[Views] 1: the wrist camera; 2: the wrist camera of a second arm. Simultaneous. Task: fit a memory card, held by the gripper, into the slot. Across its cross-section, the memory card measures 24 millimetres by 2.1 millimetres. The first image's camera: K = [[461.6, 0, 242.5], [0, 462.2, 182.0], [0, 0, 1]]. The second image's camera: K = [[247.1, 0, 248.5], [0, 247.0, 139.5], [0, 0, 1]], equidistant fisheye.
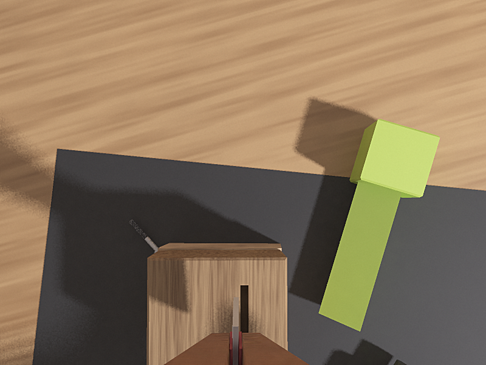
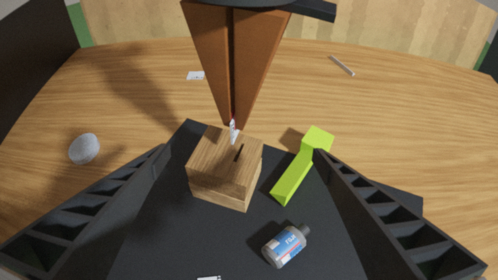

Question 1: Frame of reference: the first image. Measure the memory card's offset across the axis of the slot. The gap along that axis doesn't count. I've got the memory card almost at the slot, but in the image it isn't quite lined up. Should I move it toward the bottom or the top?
bottom
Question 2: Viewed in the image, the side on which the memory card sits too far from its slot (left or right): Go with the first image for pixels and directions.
Left
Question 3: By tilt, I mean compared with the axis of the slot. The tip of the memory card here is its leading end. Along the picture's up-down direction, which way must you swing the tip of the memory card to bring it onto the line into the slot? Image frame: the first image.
Downward
